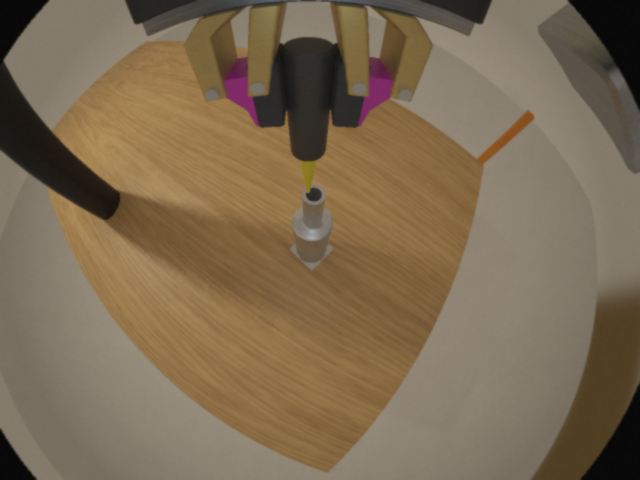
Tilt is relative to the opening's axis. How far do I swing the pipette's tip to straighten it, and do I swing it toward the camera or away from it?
2°, toward the camera

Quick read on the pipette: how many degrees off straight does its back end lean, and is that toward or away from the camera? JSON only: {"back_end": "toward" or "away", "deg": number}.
{"back_end": "toward", "deg": 2}

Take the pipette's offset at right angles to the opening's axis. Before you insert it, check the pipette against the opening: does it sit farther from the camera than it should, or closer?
Closer

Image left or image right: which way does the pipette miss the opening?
Image left
